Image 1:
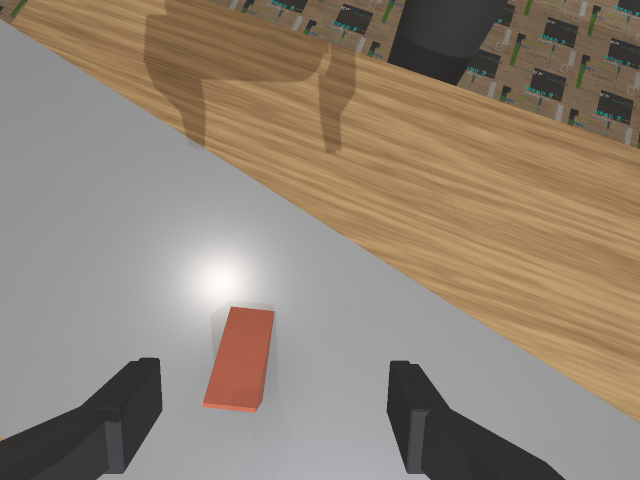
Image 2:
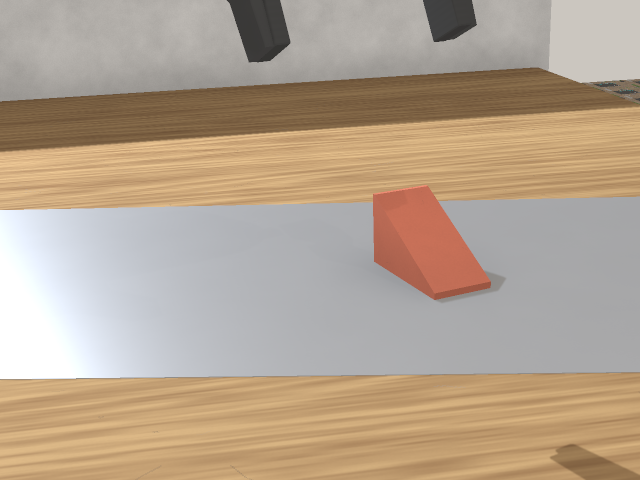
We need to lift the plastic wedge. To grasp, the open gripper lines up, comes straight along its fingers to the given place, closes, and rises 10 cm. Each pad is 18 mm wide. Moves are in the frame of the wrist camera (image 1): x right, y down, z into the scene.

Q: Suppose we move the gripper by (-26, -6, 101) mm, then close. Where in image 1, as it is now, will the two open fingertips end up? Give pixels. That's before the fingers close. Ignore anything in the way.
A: (190, 309) and (316, 311)

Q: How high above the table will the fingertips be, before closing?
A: 8 mm

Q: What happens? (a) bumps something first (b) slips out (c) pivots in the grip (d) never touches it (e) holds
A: e

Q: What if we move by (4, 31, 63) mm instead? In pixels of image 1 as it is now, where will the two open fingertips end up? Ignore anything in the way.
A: (221, 395) and (372, 396)

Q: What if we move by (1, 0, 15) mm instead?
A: (182, 369) and (384, 371)
